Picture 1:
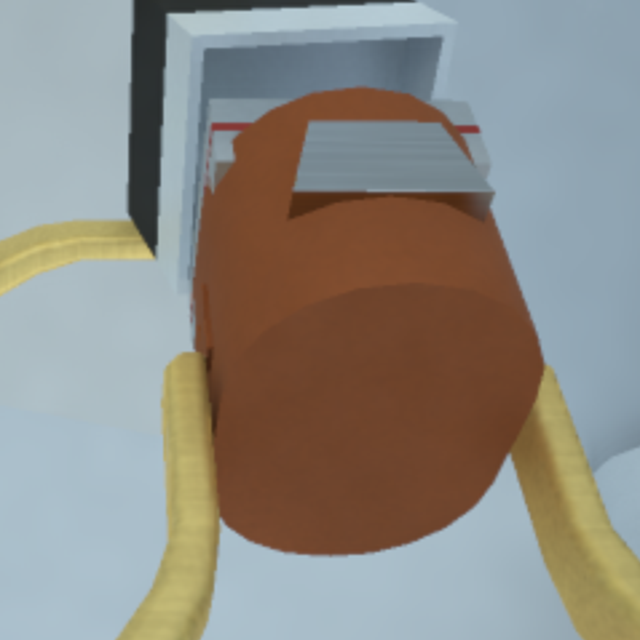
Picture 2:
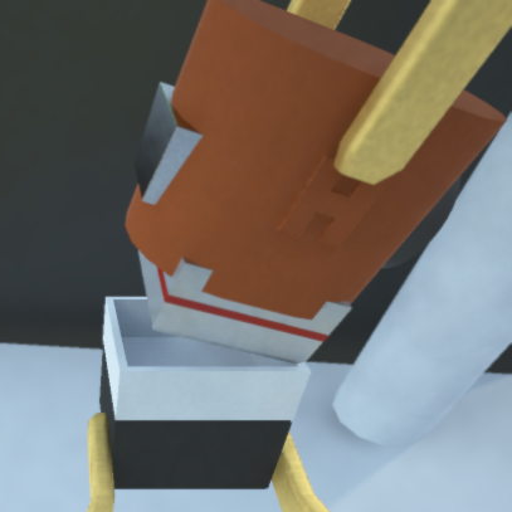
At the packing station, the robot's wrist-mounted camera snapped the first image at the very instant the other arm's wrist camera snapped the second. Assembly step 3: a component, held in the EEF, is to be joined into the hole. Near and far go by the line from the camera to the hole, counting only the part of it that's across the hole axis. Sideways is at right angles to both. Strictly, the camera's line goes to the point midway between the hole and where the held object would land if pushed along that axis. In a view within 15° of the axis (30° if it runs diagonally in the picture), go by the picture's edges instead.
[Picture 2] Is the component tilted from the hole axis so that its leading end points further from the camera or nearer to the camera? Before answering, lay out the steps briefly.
If it were straight, the component would be seen about 69° from end-on
It's seen about 63° from end-on
Its rear end leans 69 - 63 = 6° nearer to the camera, so its leading end points further from the camera
Final answer: Further
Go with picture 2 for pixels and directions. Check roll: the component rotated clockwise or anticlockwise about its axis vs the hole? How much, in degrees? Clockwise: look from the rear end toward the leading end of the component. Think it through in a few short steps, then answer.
Across its leading end, its midline runs from (144, 283) to (275, 317)
Matched to the hole, that would run from (144, 282) to (275, 318)
So it's rolled about 1° anticlockwise
Final answer: 1 deg anticlockwise
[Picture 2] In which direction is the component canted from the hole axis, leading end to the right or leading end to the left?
Left
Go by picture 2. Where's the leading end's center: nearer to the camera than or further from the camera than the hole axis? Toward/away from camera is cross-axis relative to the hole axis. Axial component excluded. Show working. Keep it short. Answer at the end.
Picture 2: leading end at (211, 300), hole at (195, 329)
Picture 1: leading end at (314, 198), hole at (310, 165)
Let g be the gap along the axis, d the offset away from picture 2's camera, and s the offset to the right in picture 2
s ≈ 1.7 mm
In picture 2 it looks 4.6 mm out along the axis: 0.91 g + 0.41 d = 4.6
In picture 1 it looks 2.6 mm out along the axis: 0.52 g + 0.78 d + 0.36 s = 2.6
Solving: g = 5.6 mm, d = -1.2 mm
Final answer: Nearer
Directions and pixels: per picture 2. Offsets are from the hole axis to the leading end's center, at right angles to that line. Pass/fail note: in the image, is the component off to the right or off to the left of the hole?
Off to the right
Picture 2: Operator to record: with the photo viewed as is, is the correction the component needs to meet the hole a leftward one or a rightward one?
Leftward
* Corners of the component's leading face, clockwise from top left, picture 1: (213, 98), (457, 100), (399, 283), (193, 281)
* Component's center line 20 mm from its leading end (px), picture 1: (343, 337)
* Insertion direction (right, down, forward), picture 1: [-0.21, -0.57, 0.79]
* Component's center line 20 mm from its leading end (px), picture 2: (290, 168)
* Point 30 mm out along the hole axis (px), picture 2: (235, 110)
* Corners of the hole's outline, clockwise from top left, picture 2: (113, 299), (248, 299), (299, 366), (127, 366)
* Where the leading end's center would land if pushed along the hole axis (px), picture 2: (205, 333)
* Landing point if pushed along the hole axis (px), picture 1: (295, 178)
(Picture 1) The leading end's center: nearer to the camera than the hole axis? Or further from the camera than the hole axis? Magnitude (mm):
0.2 mm nearer
